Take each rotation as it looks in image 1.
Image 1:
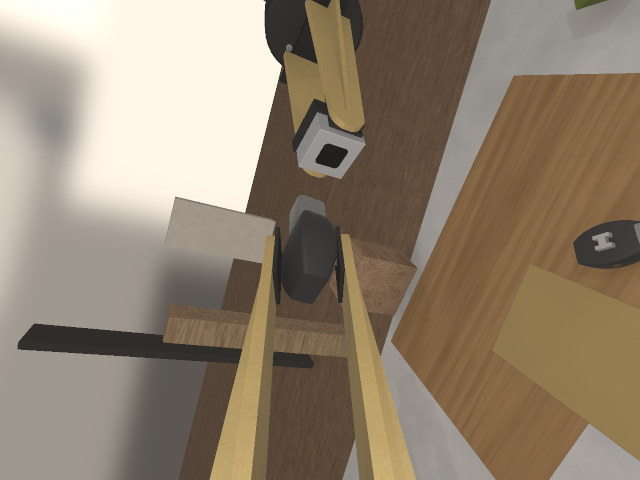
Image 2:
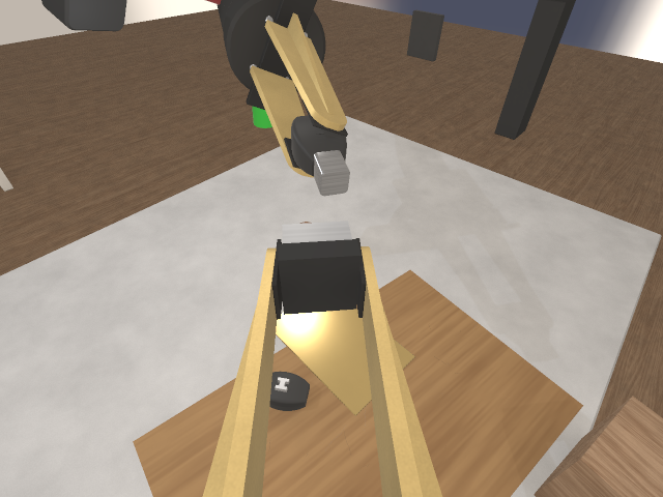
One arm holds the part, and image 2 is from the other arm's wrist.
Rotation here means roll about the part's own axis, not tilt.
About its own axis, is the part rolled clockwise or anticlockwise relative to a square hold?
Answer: Clockwise

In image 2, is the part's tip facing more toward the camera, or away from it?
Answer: Toward
